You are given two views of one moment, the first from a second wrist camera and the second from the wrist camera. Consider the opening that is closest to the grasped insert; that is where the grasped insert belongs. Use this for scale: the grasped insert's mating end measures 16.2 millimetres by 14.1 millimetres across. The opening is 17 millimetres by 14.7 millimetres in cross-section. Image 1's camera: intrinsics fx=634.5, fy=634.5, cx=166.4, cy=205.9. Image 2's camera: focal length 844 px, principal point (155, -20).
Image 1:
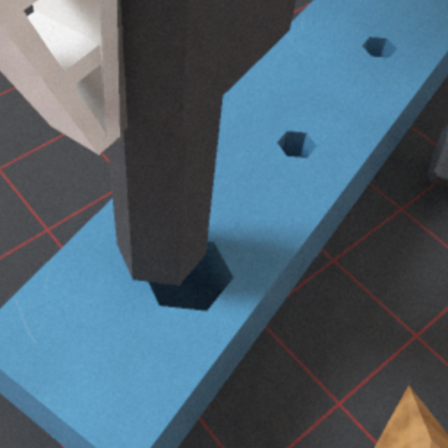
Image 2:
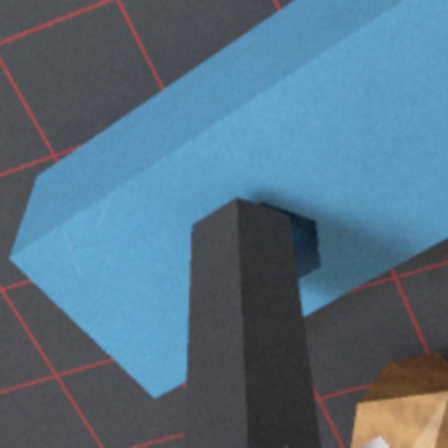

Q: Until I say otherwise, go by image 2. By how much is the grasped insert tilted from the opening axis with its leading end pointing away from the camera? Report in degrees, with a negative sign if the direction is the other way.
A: 0

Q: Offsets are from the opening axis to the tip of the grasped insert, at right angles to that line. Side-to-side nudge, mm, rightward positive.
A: 4 mm

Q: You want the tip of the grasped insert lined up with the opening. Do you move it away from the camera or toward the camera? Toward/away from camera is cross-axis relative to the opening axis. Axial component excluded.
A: away

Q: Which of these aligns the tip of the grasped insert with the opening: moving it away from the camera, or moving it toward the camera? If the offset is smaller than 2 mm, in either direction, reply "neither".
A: away

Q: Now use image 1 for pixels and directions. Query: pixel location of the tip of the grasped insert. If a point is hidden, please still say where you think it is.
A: (161, 252)

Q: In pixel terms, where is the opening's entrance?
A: (187, 272)

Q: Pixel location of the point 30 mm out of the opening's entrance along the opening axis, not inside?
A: (193, 166)

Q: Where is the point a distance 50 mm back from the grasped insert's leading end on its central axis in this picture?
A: (162, 23)

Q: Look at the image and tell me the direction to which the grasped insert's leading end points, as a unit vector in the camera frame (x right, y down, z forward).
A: [-0.01, 0.60, 0.80]

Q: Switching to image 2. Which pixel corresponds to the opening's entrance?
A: (269, 248)

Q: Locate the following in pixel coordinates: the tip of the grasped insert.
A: (243, 238)

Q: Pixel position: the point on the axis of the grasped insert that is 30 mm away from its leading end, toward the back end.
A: (252, 411)

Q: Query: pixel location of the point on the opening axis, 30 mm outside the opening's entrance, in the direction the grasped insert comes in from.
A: (282, 419)

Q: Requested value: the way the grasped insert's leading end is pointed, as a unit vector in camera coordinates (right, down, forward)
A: [0.06, -0.37, 0.93]

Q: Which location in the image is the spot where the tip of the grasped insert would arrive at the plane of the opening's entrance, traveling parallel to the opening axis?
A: (243, 226)

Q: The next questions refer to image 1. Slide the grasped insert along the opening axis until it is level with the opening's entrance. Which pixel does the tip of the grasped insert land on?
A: (161, 260)
